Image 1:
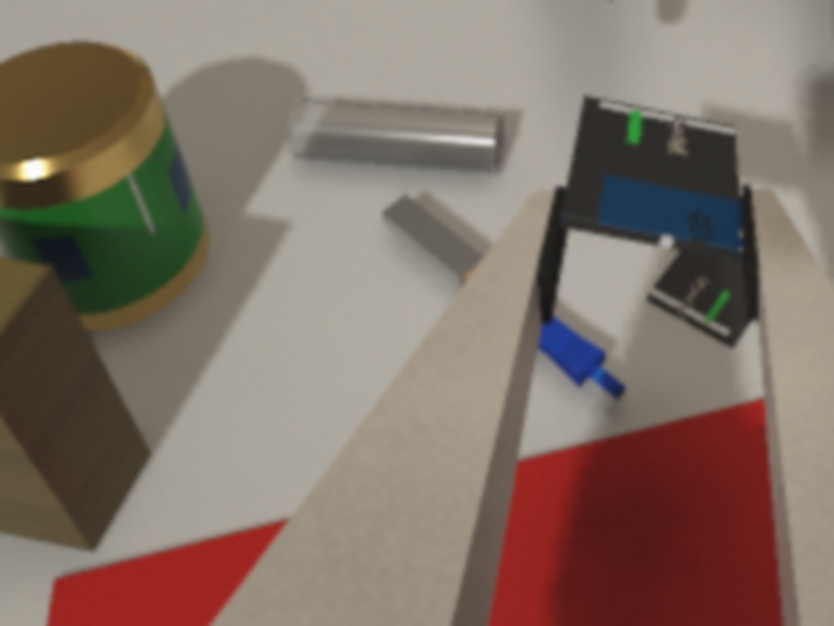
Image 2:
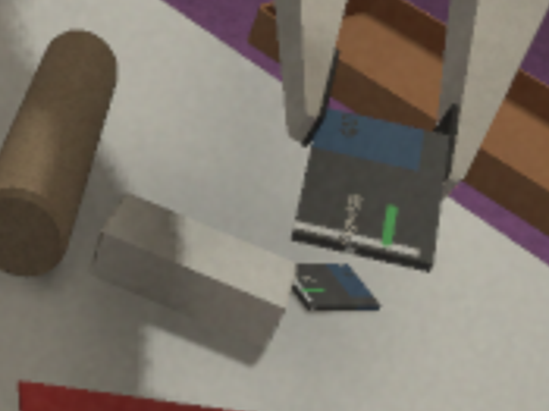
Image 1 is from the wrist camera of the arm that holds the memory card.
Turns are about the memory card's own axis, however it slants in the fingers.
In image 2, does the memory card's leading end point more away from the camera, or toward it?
Toward
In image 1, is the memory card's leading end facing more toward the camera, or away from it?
Away
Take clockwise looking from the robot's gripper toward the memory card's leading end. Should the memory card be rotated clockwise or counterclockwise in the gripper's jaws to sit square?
Counterclockwise
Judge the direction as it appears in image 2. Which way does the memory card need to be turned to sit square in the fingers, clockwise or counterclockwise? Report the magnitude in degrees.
Clockwise, 14 degrees
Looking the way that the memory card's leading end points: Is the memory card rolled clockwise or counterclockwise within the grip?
Clockwise
